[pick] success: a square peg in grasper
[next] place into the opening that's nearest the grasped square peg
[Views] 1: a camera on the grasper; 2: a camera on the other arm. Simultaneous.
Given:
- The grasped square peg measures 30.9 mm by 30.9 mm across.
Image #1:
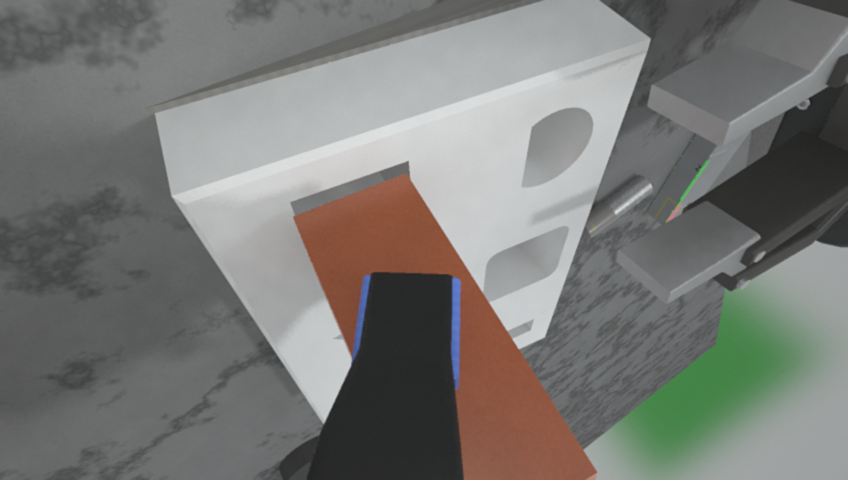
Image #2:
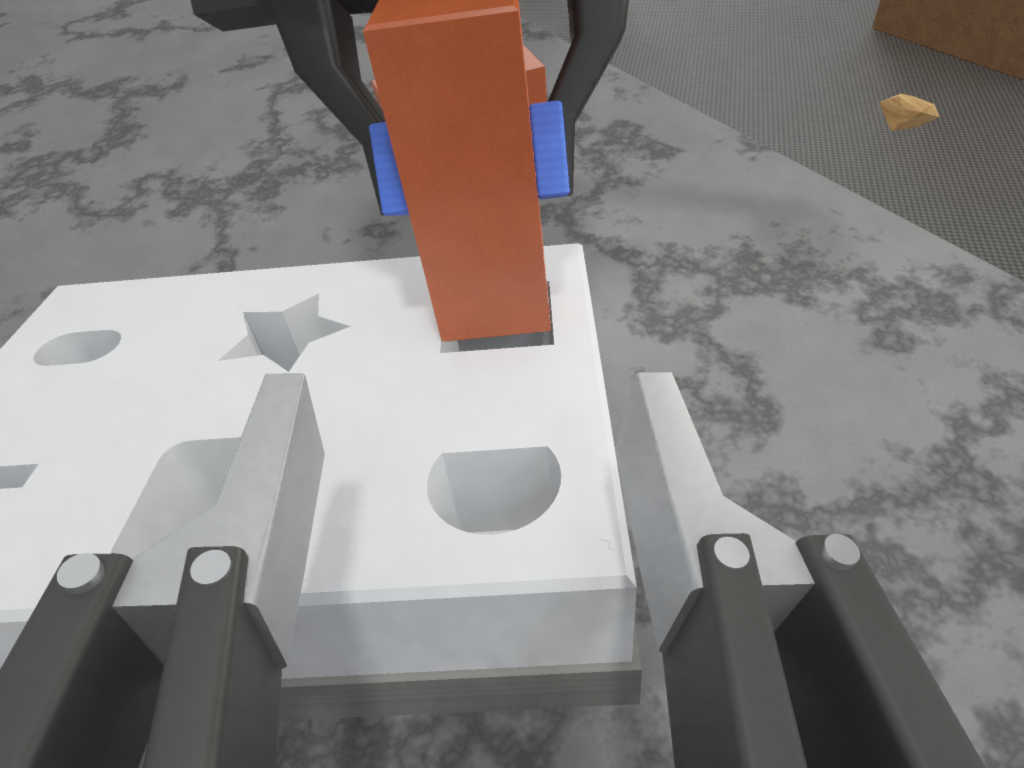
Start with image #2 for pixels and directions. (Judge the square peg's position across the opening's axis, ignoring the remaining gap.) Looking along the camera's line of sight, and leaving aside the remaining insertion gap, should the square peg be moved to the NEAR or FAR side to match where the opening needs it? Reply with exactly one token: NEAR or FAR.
NEAR
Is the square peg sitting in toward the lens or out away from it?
out
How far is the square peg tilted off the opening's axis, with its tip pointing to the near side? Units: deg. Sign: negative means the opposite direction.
-1
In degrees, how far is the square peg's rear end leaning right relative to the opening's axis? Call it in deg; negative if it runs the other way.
-2
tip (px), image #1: [358, 228]
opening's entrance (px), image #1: [359, 220]
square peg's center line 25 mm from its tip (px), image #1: [395, 299]
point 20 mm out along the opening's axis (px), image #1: [386, 274]
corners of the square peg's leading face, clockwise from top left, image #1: [295, 215], [402, 174], [408, 238], [319, 275]
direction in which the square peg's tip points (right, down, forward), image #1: [-0.44, -0.73, 0.53]
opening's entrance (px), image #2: [497, 315]
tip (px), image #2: [496, 305]
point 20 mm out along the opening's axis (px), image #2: [489, 256]
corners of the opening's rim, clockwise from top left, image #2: [447, 288], [549, 280], [554, 344], [439, 353]
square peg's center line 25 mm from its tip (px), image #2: [484, 231]
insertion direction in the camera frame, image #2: [0.09, 0.73, 0.67]
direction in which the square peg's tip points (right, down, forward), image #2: [0.11, 0.72, 0.69]
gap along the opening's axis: 2.5 mm
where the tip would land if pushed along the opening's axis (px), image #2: [497, 312]
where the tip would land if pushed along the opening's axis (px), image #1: [355, 222]
